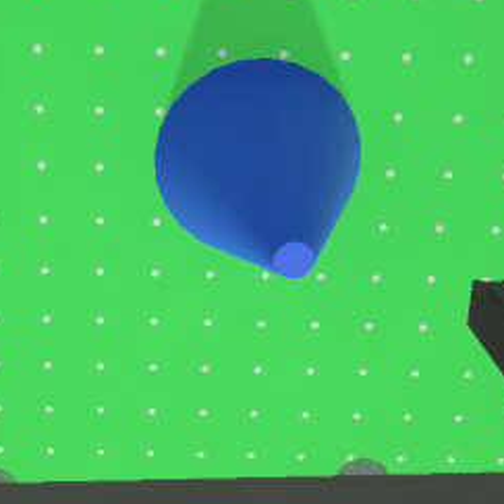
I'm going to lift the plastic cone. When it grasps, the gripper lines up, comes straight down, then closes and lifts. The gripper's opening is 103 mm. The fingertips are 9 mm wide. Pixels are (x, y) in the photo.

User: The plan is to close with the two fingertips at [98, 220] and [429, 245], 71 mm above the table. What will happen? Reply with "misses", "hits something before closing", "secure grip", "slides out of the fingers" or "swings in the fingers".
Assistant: secure grip
